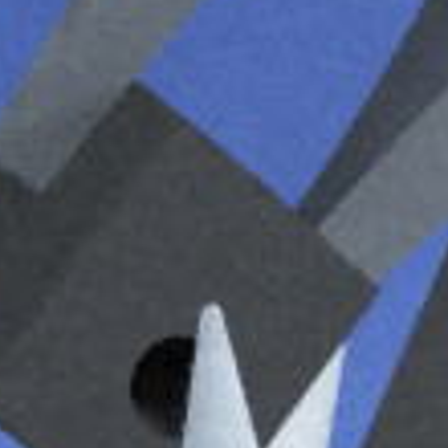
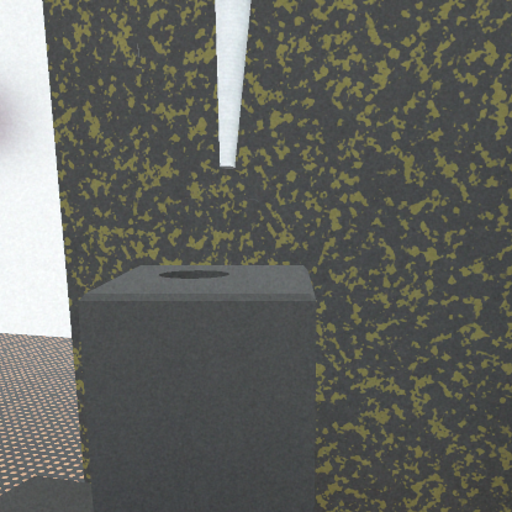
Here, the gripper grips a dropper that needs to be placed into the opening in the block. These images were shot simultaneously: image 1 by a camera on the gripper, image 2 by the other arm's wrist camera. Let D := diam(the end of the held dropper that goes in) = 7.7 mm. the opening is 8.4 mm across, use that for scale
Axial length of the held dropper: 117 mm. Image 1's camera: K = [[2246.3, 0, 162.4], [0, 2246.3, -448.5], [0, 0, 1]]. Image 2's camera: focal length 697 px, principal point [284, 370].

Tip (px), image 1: [211, 314]
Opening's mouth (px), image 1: [179, 387]
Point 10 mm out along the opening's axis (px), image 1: [198, 420]
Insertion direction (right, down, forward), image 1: [-0.14, 0.11, 0.98]
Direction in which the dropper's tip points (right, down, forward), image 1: [0.00, 0.00, 1.00]
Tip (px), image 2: [227, 167]
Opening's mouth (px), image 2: [194, 274]
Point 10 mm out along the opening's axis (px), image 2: [191, 187]
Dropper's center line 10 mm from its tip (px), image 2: [230, 68]
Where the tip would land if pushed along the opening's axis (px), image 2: [229, 281]
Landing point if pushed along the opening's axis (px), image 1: [188, 281]
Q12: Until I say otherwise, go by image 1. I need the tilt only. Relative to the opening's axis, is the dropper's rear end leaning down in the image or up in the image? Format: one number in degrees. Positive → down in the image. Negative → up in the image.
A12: +6
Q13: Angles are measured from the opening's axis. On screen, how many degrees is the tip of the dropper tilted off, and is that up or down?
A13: 6°, up
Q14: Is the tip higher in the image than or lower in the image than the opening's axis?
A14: Higher
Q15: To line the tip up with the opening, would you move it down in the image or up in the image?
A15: Down
